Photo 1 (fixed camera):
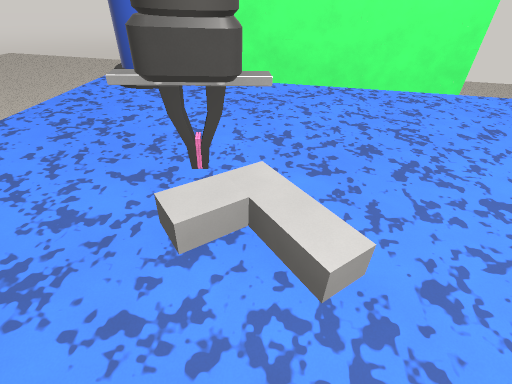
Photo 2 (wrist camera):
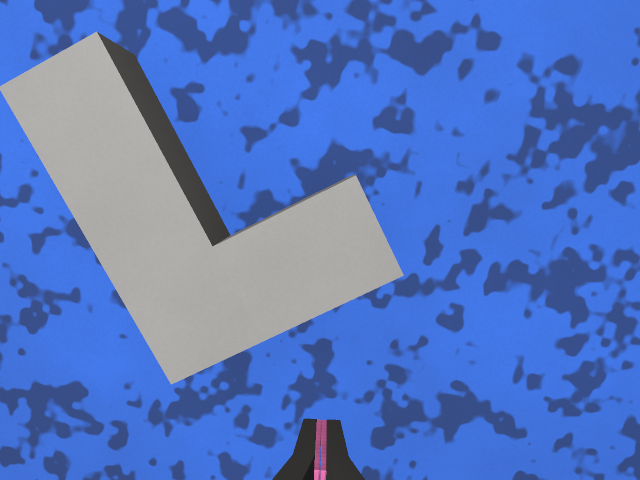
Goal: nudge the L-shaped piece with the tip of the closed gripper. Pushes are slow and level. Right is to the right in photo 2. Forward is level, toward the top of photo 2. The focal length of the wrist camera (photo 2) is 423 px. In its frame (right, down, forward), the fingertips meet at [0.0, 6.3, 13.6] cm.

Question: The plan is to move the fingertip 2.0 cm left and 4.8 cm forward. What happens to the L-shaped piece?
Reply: It slides along with almost no turn.
